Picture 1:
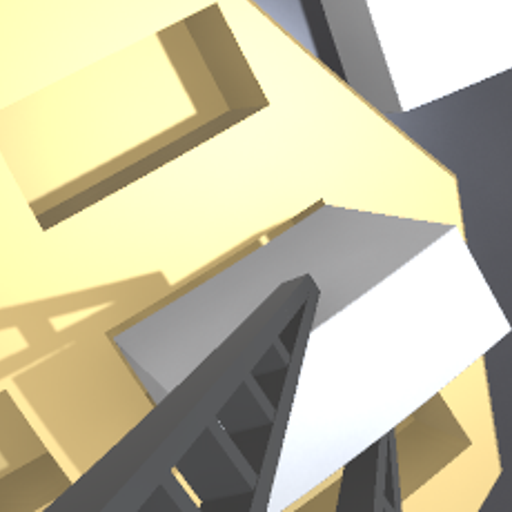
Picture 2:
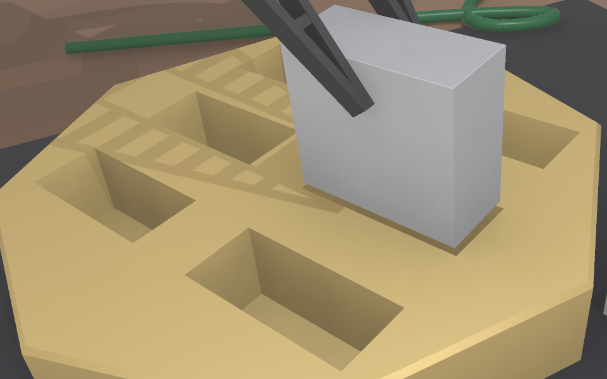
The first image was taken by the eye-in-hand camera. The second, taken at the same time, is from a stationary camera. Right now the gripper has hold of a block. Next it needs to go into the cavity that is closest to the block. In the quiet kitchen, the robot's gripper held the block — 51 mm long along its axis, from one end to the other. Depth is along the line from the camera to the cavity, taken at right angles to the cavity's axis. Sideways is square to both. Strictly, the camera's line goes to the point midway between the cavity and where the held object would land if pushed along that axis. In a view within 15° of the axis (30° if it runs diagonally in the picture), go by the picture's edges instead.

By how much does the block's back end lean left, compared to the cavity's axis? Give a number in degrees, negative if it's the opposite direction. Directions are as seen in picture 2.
1
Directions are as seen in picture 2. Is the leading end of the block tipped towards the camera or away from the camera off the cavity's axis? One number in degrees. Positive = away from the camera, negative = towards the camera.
2
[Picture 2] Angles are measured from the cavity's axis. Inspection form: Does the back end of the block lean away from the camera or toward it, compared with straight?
The back end leans 2° toward the camera.
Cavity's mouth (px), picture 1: (247, 313)
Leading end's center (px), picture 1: (250, 315)
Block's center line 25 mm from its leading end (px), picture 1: (299, 340)
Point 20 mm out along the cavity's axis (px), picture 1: (281, 329)
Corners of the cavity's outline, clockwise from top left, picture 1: (104, 332), (322, 198), (375, 289), (169, 430)
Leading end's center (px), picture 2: (397, 191)
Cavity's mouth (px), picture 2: (398, 197)
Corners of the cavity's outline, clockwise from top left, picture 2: (301, 187), (351, 150), (503, 208), (456, 256)
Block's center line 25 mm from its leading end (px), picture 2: (392, 124)
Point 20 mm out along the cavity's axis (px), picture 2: (396, 143)
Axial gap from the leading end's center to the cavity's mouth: 2.3 mm
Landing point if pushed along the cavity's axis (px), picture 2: (397, 197)
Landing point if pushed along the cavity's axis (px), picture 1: (247, 314)
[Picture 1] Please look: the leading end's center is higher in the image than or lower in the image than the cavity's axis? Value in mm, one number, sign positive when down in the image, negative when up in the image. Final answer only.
0.2
